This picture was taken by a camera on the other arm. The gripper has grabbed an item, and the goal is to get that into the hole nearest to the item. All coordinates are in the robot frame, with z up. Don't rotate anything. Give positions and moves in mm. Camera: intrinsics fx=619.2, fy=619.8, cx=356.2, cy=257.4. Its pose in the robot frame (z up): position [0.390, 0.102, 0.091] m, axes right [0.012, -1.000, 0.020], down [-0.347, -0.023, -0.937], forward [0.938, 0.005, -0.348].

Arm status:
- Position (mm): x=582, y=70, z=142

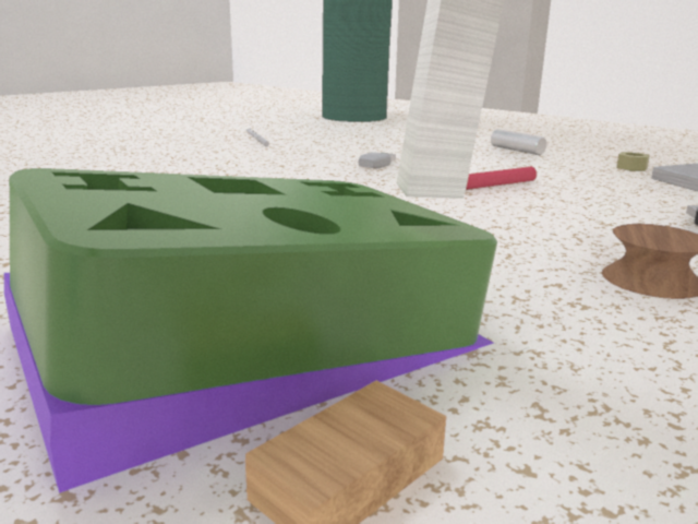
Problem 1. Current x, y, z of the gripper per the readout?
x=582, y=70, z=142
